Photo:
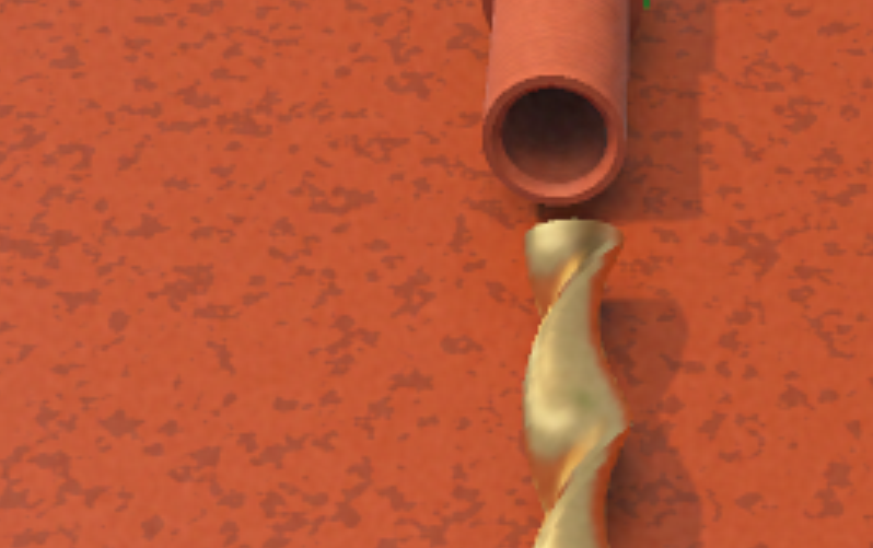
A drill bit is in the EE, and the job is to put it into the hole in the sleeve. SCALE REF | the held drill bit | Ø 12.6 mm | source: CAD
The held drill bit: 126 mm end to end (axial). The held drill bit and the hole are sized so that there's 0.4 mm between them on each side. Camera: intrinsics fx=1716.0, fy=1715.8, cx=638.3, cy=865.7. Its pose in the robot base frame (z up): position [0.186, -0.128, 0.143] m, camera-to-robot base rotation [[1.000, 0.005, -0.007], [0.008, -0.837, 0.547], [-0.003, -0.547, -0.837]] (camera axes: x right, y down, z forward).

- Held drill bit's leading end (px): (574,238)
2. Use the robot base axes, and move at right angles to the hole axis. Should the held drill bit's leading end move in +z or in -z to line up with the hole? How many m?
+z, 0.003 m
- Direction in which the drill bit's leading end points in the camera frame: [-0.03, -0.83, 0.55]
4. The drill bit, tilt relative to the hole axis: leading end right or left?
Left
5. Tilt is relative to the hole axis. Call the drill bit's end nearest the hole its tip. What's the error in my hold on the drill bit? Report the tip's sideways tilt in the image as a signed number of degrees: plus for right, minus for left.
-2°
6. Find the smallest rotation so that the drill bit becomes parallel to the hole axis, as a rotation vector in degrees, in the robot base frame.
[0, 0, -2]
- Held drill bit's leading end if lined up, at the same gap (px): (549,221)
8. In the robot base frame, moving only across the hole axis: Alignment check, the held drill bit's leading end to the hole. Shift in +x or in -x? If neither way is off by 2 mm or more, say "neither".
-x
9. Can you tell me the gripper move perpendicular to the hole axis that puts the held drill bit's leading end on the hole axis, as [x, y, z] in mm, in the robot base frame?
[-2.9, 0.0, 2.5]
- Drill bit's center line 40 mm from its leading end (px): (578,469)
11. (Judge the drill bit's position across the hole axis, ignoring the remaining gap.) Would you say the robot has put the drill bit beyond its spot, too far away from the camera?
Yes
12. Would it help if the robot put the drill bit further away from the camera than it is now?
No
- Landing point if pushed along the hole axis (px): (577,160)
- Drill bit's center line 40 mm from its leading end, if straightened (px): (563,470)
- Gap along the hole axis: 0.016 m
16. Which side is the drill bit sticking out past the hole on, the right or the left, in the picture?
right
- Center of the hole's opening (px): (554,142)
